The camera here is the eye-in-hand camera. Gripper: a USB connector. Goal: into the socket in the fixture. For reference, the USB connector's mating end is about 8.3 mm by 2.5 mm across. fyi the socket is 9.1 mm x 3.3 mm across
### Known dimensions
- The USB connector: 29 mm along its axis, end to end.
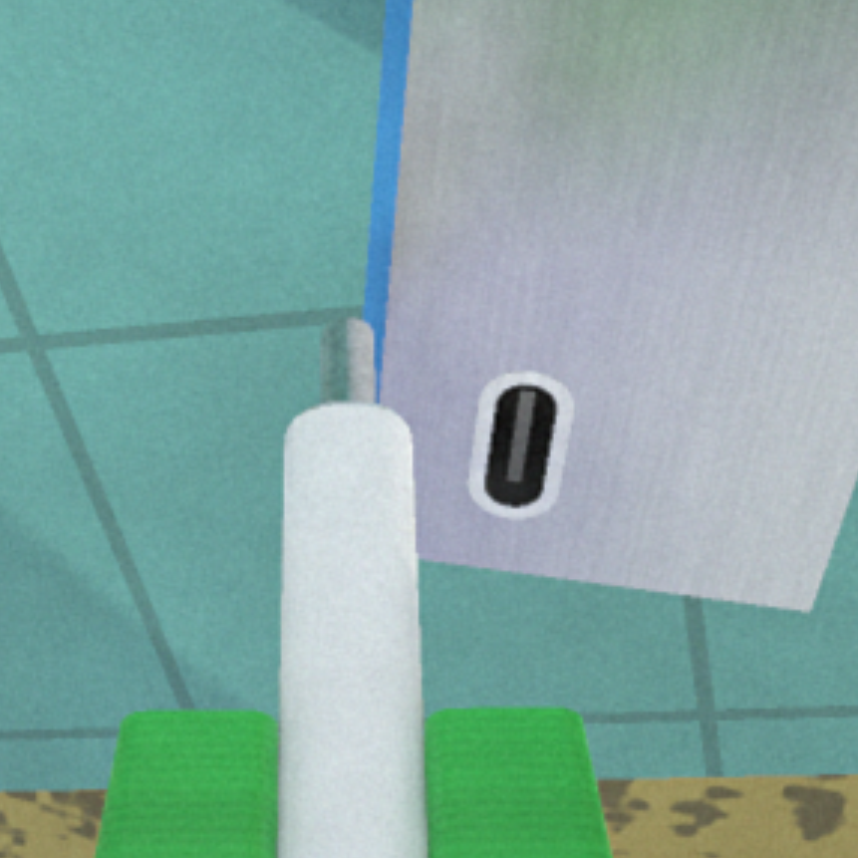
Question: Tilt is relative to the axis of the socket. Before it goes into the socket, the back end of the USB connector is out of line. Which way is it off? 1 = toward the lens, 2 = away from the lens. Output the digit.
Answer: 2
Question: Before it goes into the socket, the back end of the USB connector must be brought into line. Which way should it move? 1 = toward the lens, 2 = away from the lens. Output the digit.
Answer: 1
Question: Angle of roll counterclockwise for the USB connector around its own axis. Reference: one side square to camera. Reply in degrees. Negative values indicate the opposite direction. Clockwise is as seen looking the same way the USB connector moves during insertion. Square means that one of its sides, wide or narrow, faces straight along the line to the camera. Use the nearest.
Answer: 0
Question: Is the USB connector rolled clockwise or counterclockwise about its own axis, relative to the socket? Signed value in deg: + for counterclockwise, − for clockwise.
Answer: 3
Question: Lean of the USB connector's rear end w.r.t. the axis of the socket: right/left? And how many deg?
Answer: right, 9°
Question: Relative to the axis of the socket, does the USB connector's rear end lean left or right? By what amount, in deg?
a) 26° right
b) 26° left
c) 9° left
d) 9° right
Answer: d
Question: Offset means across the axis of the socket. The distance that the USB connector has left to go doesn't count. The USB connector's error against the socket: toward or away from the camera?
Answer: Toward
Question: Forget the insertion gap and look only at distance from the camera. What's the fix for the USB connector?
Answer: Move it away from the camera.
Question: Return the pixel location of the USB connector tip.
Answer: (347, 374)
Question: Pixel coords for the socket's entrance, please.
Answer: (519, 447)
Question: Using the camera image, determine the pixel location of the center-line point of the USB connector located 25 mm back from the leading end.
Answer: (352, 843)
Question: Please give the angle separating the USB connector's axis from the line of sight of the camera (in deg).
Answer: 48°
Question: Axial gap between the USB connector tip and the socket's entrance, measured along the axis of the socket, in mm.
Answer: 6 mm
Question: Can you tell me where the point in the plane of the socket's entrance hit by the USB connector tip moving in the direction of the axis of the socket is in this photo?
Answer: (362, 302)
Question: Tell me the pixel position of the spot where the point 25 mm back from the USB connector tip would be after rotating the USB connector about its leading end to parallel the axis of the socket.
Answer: (259, 795)
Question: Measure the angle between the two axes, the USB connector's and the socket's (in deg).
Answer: 11°
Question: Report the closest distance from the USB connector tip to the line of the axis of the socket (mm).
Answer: 12 mm
